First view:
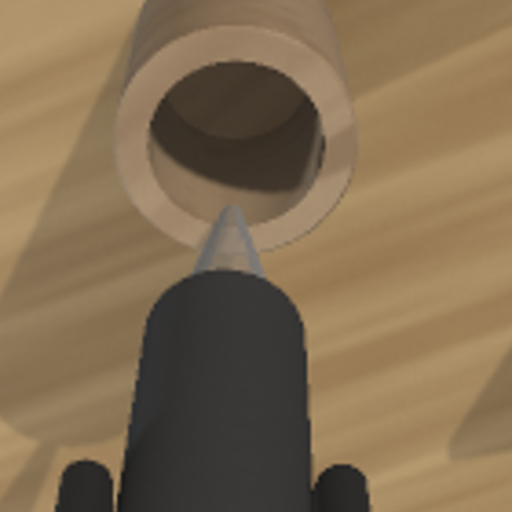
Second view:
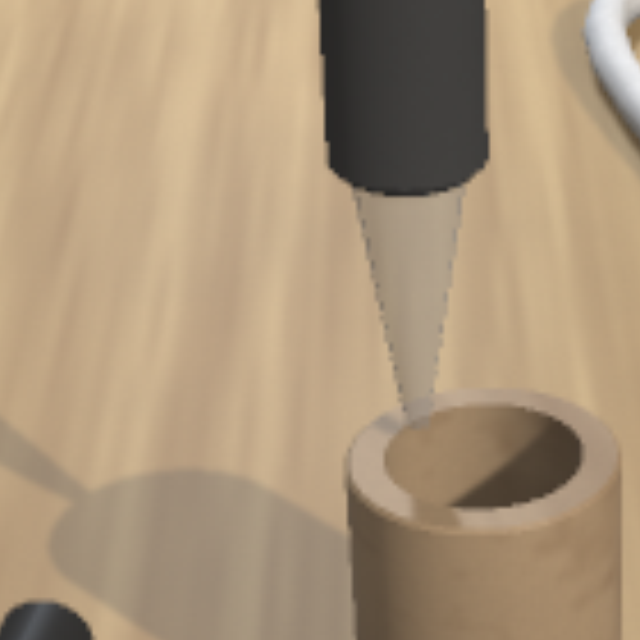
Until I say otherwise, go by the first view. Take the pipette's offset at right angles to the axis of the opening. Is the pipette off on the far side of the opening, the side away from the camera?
Yes
